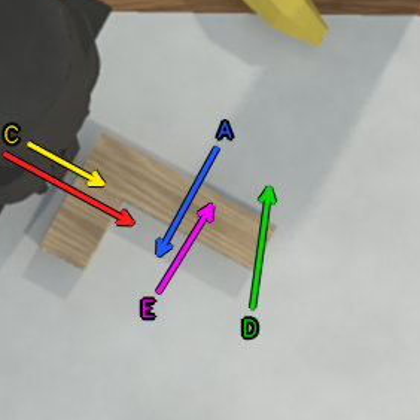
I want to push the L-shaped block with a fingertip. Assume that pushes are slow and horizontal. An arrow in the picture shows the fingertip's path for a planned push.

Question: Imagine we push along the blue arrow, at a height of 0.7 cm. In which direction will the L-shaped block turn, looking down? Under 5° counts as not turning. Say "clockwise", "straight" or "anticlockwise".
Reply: clockwise
